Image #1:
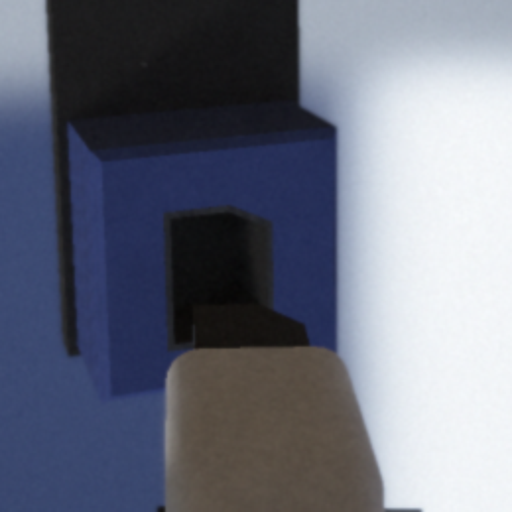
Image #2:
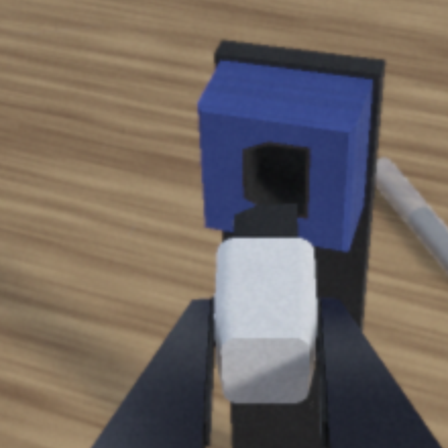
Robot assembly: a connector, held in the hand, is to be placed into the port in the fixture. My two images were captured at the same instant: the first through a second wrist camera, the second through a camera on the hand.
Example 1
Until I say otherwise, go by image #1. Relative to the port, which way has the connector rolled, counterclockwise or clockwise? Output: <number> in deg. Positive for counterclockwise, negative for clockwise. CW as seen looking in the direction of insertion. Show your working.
Across its tip, its midline runs from (194, 372) to (304, 370)
Matched to the port, that would run from (194, 372) to (304, 370)
So it's rolled about 0°
Answer: 0

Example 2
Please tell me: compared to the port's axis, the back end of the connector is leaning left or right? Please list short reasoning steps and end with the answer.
Tip at (249, 371)
10 mm back along its center line: (258, 436)
If it were straight, that would be at (290, 428)
The difference has a component of 30.9 px left
At about 11.79 px/mm, that's 30.9 / 11.79 = 2.6 mm
Its back end leans asin(2.6 / 10) = 15° that way, so its tip points right
Answer: Left

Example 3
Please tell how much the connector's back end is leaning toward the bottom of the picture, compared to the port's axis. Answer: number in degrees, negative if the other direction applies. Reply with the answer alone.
3

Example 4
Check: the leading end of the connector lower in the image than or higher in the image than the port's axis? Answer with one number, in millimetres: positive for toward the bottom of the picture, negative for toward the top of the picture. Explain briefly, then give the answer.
Tip at (249, 371), port at (220, 275)
Gap along the axis ≈ 17.3 mm
Pushed straight in, it lands at (194, 296)
Its miss has a component of 18.1 px toward the bottom of the picture
Scale that way ≈ 8.95 px/mm
Offset = 18.1 / 8.95 = 2.0 mm
Answer: 2.0

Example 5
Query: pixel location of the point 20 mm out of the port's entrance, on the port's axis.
(289, 360)

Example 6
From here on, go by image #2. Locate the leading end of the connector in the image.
(265, 236)

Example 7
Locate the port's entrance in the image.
(275, 179)

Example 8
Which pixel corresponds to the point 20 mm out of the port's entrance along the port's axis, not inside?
(243, 253)

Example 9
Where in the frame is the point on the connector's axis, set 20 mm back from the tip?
(265, 321)

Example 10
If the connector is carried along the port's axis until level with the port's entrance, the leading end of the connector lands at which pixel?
(292, 172)

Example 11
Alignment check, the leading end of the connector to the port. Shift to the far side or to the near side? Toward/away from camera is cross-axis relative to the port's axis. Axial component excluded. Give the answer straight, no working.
Far side

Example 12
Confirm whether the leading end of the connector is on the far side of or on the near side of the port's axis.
Near side
